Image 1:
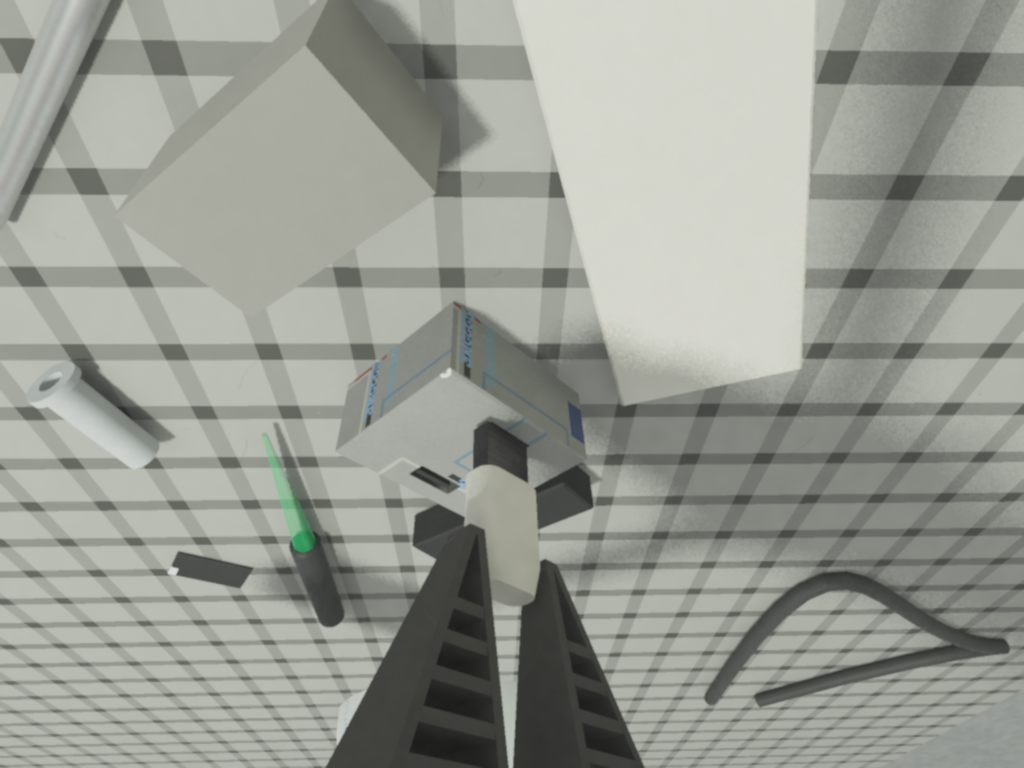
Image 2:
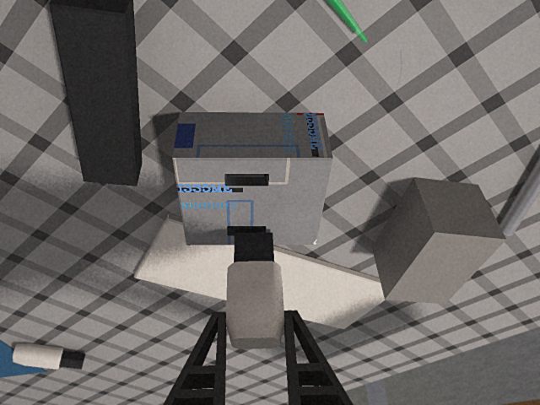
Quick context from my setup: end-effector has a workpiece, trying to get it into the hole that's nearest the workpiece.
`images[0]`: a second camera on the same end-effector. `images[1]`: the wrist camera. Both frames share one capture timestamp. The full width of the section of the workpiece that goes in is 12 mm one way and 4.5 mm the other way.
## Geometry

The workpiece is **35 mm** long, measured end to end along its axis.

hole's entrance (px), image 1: [503, 438]
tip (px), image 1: [500, 436]
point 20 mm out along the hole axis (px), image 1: [505, 518]
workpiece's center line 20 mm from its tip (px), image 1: [501, 518]
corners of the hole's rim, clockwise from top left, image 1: [475, 431], [491, 421], [530, 445], [514, 455]
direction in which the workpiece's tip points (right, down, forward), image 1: [-0.03, -0.73, 0.68]
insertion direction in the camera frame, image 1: [-0.03, -0.73, 0.68]
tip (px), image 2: [253, 236]
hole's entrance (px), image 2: [246, 230]
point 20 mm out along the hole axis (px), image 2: [246, 285]
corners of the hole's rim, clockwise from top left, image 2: [226, 226], [266, 226], [265, 235], [227, 235]
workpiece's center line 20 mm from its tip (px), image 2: [254, 292]
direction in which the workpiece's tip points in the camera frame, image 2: [-0.03, -0.73, 0.68]
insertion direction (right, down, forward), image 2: [-0.03, -0.73, 0.68]
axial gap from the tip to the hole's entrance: 1.3 mm
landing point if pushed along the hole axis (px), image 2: [253, 233]
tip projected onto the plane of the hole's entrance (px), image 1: [500, 431]

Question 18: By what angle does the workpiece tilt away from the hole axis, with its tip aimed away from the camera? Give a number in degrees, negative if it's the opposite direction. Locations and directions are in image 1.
0

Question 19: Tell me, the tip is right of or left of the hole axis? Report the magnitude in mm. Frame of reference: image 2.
right, 2.2 mm

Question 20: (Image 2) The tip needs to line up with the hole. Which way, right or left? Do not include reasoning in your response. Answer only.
left

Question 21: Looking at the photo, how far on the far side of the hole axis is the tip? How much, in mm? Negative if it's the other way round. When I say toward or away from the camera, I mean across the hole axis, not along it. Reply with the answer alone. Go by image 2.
+1.3
